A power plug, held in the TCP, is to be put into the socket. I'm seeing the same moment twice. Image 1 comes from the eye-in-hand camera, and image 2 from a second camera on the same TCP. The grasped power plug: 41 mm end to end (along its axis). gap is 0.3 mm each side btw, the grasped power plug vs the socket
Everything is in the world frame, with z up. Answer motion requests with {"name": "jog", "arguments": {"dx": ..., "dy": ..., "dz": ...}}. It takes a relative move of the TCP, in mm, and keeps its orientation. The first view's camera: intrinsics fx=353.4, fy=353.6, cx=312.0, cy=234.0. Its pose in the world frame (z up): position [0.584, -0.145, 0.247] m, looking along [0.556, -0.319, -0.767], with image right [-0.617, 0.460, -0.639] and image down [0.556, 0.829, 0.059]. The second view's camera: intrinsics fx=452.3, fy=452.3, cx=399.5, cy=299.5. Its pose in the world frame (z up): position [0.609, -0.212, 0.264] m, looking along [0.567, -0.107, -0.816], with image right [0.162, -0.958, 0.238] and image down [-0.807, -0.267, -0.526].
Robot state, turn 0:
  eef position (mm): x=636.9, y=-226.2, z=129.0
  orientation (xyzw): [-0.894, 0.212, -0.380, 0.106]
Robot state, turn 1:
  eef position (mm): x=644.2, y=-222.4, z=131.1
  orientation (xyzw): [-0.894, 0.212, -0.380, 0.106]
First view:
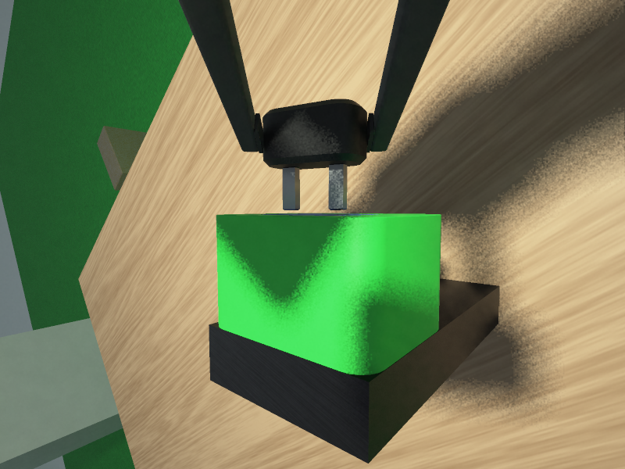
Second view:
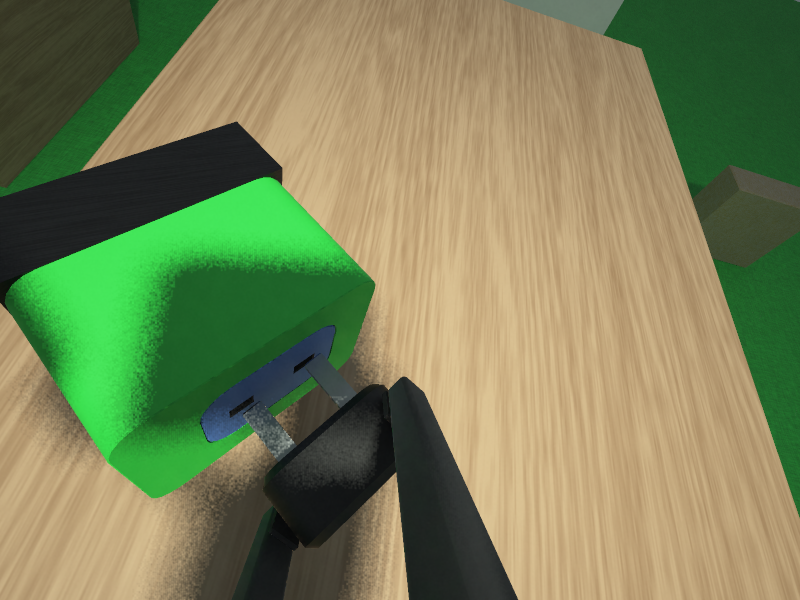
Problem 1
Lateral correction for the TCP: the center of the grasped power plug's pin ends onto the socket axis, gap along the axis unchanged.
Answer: {"name": "jog", "arguments": {"dx": -1.5, "dy": 1.1, "dz": -1.1}}
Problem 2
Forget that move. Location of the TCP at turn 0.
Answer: x=636.9, y=-226.2, z=129.0
